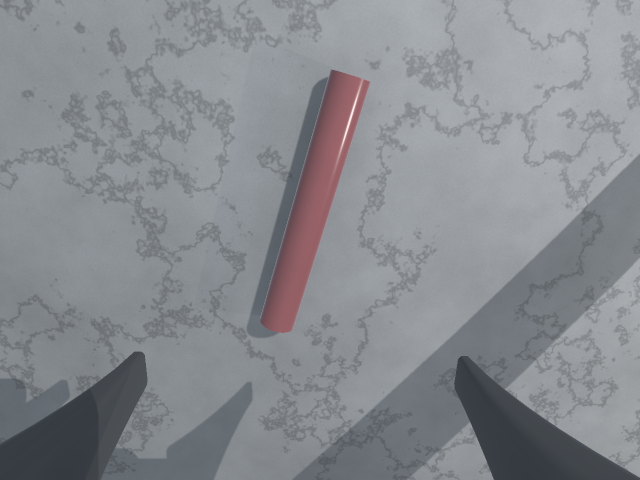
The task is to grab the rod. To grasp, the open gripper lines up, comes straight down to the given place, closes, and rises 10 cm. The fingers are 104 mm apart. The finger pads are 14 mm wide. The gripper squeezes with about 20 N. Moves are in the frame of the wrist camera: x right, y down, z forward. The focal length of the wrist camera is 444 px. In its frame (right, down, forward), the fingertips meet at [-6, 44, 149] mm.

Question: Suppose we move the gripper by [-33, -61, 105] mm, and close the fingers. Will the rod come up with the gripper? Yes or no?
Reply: Yes

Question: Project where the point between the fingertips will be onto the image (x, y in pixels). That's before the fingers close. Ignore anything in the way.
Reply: [253, 209]
